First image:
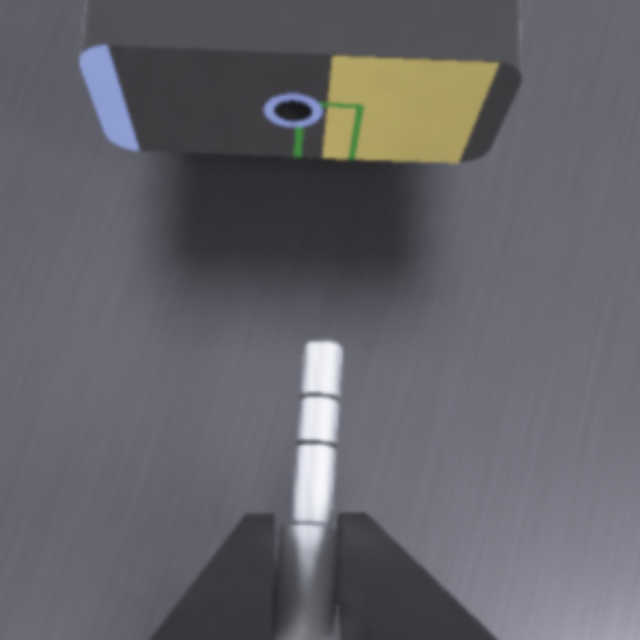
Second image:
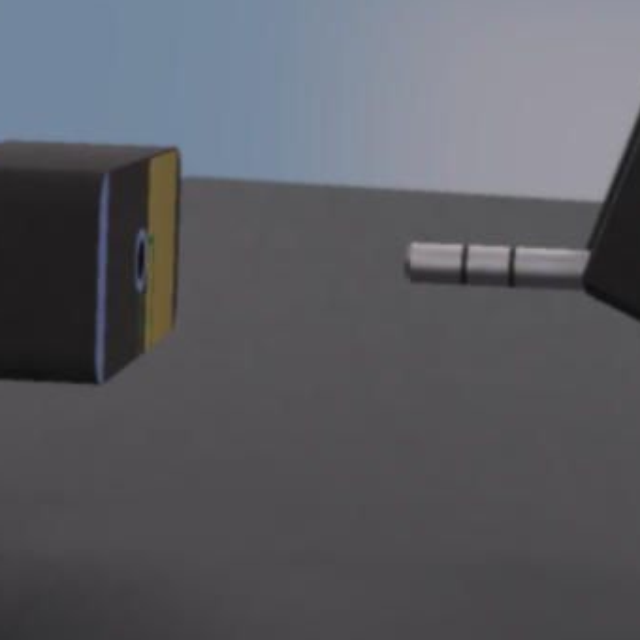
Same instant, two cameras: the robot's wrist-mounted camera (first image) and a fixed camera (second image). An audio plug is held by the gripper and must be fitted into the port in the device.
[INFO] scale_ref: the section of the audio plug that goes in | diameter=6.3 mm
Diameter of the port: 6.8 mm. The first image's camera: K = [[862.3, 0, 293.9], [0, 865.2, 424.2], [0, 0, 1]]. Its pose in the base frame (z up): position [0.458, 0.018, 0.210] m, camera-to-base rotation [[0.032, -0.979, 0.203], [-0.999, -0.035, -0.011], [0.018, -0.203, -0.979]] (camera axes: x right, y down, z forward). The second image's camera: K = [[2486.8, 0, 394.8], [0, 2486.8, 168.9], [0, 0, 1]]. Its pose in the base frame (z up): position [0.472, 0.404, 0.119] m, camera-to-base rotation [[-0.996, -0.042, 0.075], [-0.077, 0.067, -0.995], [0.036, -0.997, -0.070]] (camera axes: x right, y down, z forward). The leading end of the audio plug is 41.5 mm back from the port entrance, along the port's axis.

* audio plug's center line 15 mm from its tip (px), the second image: (500, 266)
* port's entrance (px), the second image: (140, 259)
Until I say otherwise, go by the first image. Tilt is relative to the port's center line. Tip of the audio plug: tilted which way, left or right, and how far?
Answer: 3° to the right
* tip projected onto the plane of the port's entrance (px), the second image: (148, 251)
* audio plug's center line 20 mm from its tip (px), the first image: (315, 464)
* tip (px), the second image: (406, 262)
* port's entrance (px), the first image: (293, 110)
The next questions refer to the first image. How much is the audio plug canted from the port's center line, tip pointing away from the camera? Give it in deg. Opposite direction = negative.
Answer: 0
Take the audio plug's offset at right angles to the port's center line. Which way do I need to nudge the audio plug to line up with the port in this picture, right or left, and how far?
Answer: Left, 6.3 mm
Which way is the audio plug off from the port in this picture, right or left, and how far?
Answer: Right, 6.3 mm
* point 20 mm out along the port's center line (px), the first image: (289, 219)
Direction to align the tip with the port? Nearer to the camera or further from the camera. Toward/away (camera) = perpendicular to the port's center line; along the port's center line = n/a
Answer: further
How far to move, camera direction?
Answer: 0.6 mm away from the camera.
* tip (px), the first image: (323, 342)
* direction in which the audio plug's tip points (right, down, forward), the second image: [-0.99, -0.04, 0.12]
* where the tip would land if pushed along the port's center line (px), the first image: (329, 110)
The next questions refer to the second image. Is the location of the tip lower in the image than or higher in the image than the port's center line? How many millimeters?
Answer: 1.4 mm higher
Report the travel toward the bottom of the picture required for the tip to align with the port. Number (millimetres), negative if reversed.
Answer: 1.4
